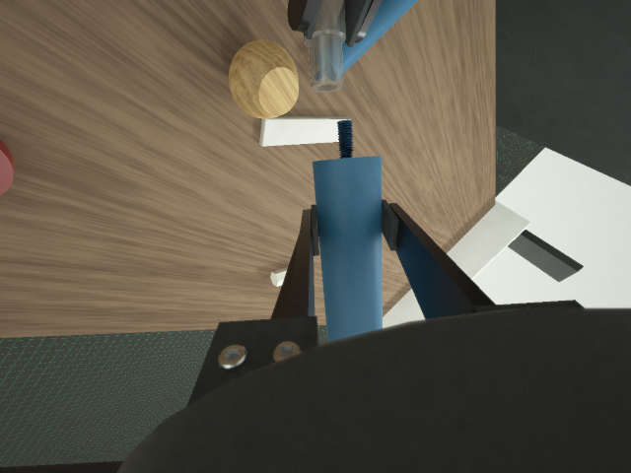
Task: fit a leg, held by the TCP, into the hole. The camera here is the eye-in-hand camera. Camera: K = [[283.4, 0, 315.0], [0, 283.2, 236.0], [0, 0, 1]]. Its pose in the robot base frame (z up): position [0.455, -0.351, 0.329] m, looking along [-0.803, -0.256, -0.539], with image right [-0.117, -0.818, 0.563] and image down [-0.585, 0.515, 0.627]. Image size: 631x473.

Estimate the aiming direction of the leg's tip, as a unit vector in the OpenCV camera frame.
[-0.07, -0.97, -0.23]
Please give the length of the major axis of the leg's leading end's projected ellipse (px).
16 px
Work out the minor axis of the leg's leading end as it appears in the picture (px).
2 px
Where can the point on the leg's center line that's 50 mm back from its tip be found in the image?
(350, 249)
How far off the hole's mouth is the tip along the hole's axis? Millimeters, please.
12.1 mm
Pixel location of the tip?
(344, 121)
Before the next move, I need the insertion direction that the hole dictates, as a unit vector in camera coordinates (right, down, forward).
[-0.07, -0.98, -0.21]
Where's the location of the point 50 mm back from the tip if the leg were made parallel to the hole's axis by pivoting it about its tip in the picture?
(350, 250)
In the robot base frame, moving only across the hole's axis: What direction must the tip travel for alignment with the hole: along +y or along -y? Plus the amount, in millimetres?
+y, 4.6 mm
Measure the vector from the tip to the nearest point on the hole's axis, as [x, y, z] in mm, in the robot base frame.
[0.0, 4.6, -3.4]
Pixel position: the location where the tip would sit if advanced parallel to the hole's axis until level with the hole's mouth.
(343, 86)
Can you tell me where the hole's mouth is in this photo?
(327, 87)
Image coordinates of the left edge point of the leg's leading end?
(336, 121)
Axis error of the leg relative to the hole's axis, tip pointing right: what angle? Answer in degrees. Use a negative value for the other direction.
0
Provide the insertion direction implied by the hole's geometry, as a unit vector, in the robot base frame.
[0.75, -0.39, -0.54]
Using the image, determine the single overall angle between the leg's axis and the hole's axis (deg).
1°
